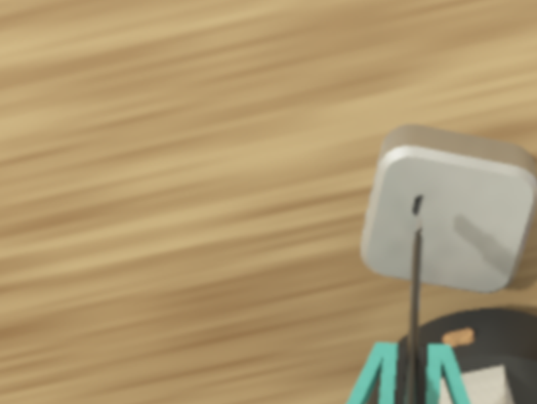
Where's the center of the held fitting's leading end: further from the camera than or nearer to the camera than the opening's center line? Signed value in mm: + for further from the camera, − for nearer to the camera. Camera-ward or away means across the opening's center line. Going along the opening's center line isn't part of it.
-2
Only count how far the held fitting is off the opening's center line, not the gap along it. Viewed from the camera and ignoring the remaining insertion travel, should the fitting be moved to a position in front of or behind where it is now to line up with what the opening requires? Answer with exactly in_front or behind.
behind
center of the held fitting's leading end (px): (418,222)
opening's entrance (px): (417,205)
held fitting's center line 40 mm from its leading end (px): (410,385)
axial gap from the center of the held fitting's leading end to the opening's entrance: 10 mm
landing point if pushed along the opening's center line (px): (420,194)
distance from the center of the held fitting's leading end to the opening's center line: 2 mm
